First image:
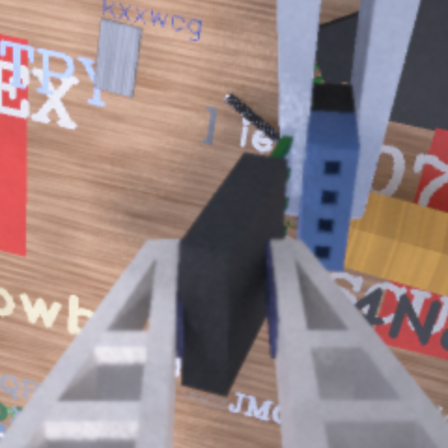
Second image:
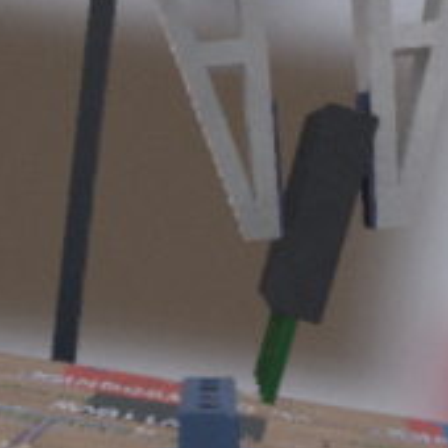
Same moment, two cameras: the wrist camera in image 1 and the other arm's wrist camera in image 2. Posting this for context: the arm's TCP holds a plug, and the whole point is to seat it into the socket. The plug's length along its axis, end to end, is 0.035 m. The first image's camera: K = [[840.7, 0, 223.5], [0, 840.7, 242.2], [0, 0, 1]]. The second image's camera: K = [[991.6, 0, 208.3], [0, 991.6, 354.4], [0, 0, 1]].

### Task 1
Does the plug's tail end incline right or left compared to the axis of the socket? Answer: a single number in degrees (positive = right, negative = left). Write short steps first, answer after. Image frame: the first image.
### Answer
Tip at (284, 186)
30 mm back along its center line: (217, 300)
If it were straight, that would be at (280, 310)
The difference has a component of 63.5 px left
At about 8.24 px/mm, that's 63.5 / 8.24 = 7.7 mm
Its tail end leans asin(7.7 / 30) = 15° that way, so its tip points right
Final answer: -15

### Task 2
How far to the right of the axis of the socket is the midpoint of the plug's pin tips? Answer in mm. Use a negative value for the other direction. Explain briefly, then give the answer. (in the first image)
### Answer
Tip at (284, 186), socket at (327, 212)
Gap along the axis ≈ 1.5 mm
Pushed straight in, it lands at (285, 181)
Its miss has a component of 41.7 px left
Scale that way ≈ 6.57 px/mm
Offset = 41.7 / 6.57 = 6.3 mm
Final answer: -6.3

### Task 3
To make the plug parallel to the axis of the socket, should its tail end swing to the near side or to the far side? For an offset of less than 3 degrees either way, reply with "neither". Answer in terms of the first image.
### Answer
neither

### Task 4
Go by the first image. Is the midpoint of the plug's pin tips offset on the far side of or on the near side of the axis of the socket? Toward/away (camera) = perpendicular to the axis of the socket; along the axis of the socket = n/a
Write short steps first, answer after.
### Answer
The first image: tip at (284, 186), socket at (327, 212)
The second image: tip at (262, 389), socket at (208, 392)
Let g be the gap along the axis, d the offset away from the first image's camera, and s the offset to the right in the first image
s ≈ -6.4 mm
In the first image it looks -4.2 mm out along the axis: 0.52 g + 0.85 d + 0.04 s = -4.2
In the second image it looks 0.4 mm out along the axis: 0.98 g + 0.21 d - 0.02 s = 0.4
Solving: g = 1.5 mm, d = -5.5 mm
Final answer: Near side
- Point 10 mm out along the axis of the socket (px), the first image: (328, 248)
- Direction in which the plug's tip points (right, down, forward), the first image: [0.33, -0.52, 0.79]
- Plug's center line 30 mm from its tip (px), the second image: (328, 156)
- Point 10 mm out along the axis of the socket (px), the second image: (208, 317)
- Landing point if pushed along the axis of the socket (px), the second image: (262, 401)

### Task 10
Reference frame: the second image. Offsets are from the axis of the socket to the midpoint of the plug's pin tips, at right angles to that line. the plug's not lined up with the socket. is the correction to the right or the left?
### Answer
to the left
